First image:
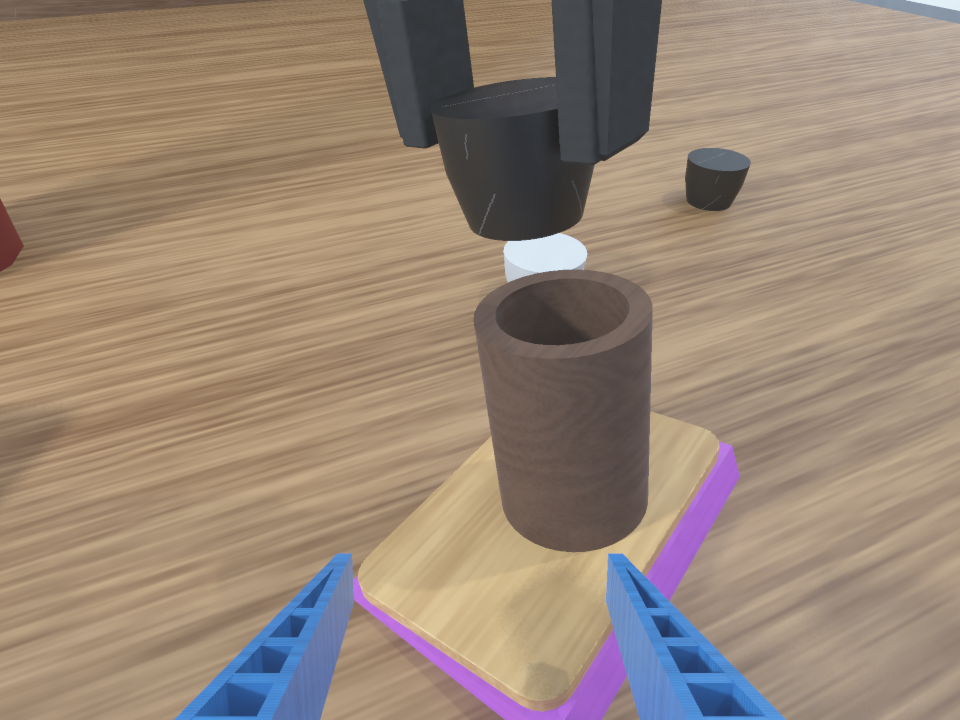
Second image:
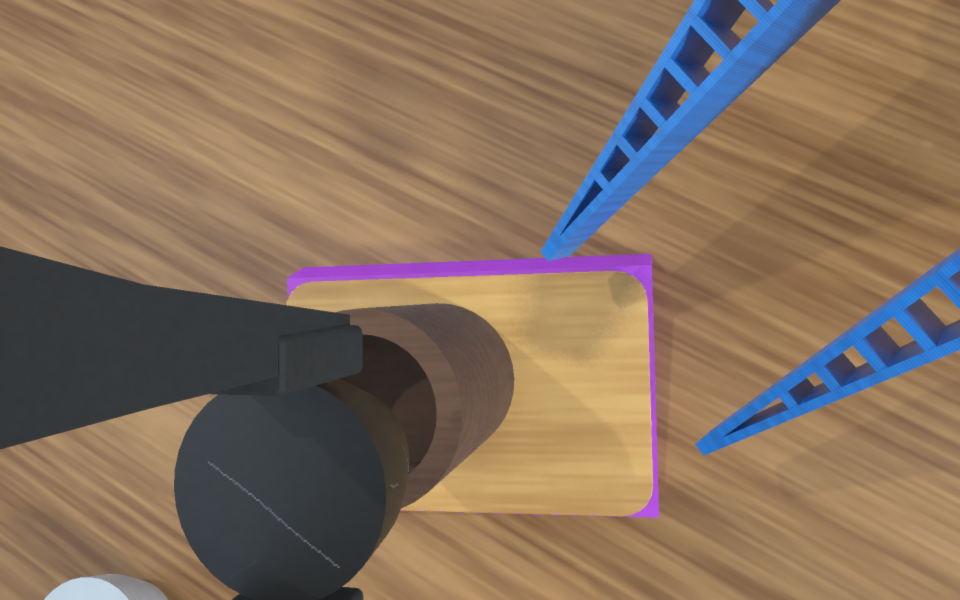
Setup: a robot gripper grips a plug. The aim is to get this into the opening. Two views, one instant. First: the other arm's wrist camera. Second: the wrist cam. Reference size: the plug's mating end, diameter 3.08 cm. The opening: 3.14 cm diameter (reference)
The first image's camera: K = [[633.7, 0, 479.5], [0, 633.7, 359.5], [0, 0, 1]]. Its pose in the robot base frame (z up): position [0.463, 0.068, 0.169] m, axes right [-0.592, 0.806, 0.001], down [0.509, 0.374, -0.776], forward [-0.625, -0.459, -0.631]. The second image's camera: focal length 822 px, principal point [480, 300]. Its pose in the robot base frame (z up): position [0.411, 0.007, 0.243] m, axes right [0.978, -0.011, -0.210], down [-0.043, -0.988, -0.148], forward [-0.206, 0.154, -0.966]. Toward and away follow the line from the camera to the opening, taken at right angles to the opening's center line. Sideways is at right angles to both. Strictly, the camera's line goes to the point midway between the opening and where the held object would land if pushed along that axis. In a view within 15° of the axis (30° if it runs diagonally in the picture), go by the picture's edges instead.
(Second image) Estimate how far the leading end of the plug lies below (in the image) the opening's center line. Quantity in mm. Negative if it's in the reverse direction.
5.8

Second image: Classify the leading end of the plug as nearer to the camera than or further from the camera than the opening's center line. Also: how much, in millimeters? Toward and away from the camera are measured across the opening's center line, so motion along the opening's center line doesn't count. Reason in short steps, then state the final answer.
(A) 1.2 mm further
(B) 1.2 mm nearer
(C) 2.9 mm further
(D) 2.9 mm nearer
The second image: leading end at [341, 456], opening at [361, 411]
The first image: leading end at [525, 217], opening at [561, 309]
Let g be the gap along the axis, d the offset away from the second image's camera, and s the offset downward in the second image
s ≈ 5.8 mm
In the second image it looks 6.0 mm out along the axis: 0.37 g + 0.93 d - 0.04 s = 6.0
In the first image it looks 20.0 mm out along the axis: 0.87 g + 0.49 d + 0.08 s = 20.0
Solving: g = 24.1 mm, d = -2.9 mm
Answer: D

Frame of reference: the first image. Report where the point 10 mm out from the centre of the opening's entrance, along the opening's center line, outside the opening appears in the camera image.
[558, 270]

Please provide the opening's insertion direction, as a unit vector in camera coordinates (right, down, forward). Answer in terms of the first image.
[0.13, 0.83, 0.55]

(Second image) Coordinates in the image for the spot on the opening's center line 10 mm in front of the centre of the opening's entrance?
[343, 419]

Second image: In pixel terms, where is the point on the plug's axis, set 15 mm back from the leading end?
[304, 475]

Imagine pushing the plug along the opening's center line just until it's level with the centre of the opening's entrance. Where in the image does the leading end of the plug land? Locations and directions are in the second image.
[386, 432]

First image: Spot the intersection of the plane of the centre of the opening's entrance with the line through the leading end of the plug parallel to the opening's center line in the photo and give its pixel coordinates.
[534, 315]
